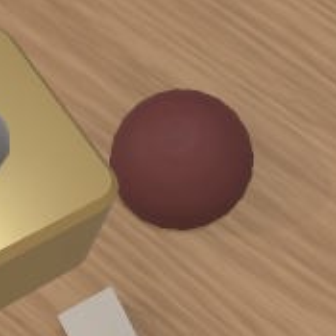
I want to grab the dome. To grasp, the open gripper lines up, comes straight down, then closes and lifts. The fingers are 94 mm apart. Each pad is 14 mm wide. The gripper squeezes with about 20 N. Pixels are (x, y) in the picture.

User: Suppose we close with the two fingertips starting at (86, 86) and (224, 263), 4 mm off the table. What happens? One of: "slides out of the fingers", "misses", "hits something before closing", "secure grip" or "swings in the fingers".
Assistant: secure grip
